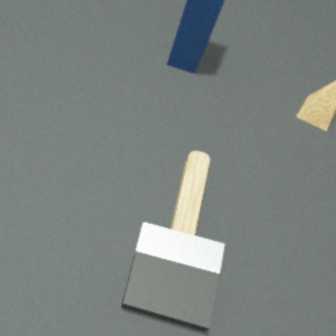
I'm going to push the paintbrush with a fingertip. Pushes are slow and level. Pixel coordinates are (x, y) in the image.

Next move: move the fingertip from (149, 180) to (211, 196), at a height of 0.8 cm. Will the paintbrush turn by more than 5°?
Yes.

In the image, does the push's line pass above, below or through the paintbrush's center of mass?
Above it

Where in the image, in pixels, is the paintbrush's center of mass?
(178, 249)
